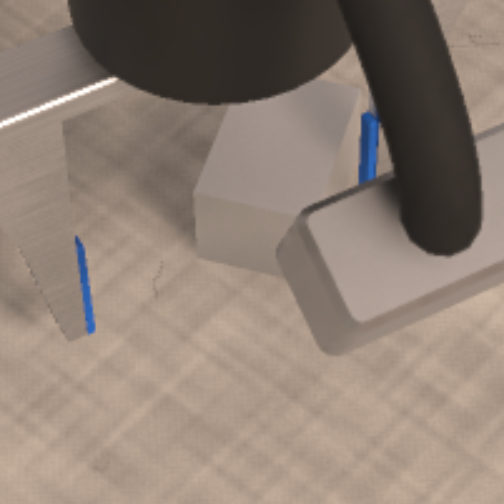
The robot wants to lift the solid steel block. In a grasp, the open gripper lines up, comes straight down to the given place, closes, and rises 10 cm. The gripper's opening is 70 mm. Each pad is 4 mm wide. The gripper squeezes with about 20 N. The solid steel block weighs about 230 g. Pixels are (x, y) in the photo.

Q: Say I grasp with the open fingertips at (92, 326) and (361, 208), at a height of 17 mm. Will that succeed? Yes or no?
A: No
